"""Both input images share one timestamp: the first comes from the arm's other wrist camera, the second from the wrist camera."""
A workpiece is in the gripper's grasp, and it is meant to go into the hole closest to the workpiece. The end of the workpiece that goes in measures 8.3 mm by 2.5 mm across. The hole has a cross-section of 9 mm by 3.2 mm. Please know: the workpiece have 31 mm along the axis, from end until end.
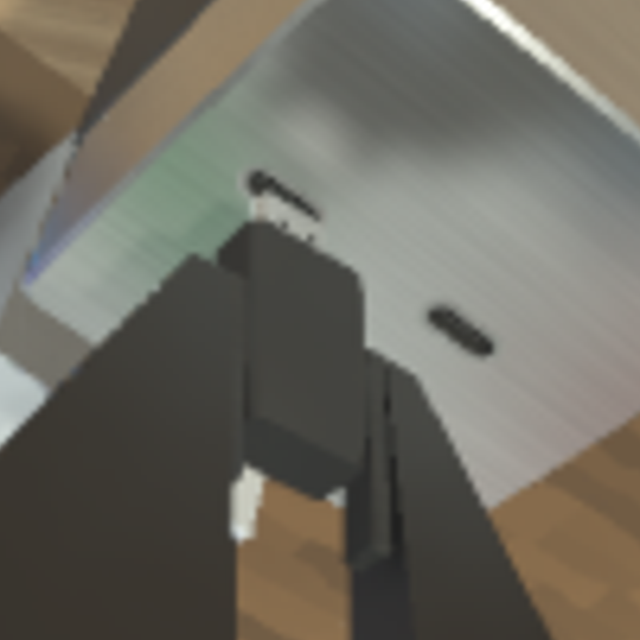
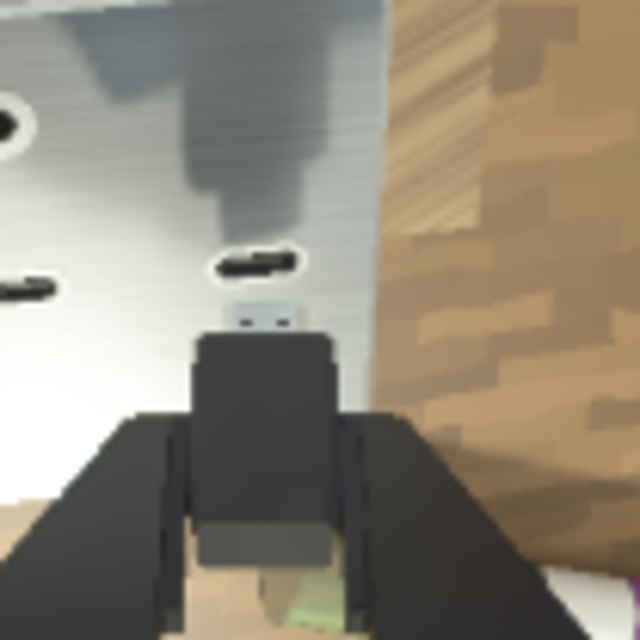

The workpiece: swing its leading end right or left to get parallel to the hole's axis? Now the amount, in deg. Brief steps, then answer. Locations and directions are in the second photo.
Leading end at (264, 309)
30 mm back along its center line: (264, 535)
If it were straight, that would be at (320, 522)
The difference has a component of 57.3 px left
At about 11.17 px/mm, that's 57.3 / 11.17 = 5.1 mm
Its back end leans asin(5.1 / 30) = 10° that way, so its leading end points right
Final answer: left, 10°
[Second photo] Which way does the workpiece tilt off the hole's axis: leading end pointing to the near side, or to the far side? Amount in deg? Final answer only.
0°
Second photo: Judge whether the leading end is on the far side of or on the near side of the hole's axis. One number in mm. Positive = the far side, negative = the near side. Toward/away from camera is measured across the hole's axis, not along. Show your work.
The second photo: leading end at (264, 309), hole at (257, 264)
The first photo: leading end at (289, 215), hole at (282, 200)
Let g be the gap along the axis, d the offset away from the second photo's camera, and s the offset to the right in the second photo
s ≈ -0.5 mm
In the second photo it looks 4.6 mm out along the axis: 0.64 g + 0.77 d = 4.6
In the first photo it looks 1.3 mm out along the axis: 0.63 g - 0.75 d - 0.22 s = 1.3
Solving: g = 4.5 mm, d = 2.2 mm
Final answer: +2.2
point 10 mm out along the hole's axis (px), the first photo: (265, 261)
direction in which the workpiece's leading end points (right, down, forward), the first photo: [0.00, -0.67, 0.74]
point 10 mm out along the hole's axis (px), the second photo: (273, 326)
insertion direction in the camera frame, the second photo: [-0.17, -0.63, 0.76]
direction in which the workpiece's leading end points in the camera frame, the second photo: [0.00, -0.67, 0.74]
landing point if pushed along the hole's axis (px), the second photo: (257, 281)
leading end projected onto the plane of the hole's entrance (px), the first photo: (296, 188)
